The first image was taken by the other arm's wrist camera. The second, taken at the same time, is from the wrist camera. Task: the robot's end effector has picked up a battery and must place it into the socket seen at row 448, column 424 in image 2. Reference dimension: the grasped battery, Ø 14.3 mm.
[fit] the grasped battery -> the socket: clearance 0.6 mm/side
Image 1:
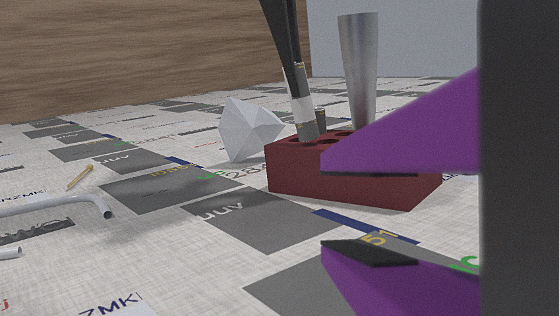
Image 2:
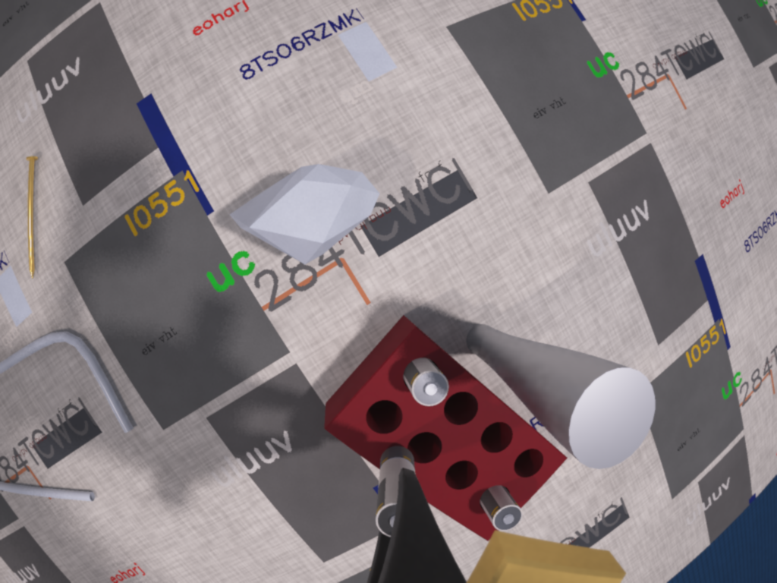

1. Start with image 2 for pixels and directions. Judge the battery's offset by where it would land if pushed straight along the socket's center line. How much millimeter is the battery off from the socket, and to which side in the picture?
13.1 mm to the left
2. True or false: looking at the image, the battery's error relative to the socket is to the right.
False
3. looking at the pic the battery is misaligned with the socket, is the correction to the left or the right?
to the right
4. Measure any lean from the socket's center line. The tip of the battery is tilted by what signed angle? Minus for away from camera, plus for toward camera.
-5°
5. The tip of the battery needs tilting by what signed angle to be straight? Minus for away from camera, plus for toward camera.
+5°
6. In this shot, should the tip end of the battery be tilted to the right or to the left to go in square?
It should be tilted to the left.
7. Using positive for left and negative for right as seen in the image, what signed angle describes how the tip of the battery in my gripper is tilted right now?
-6°
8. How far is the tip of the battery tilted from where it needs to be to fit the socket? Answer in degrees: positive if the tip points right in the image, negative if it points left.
+6°
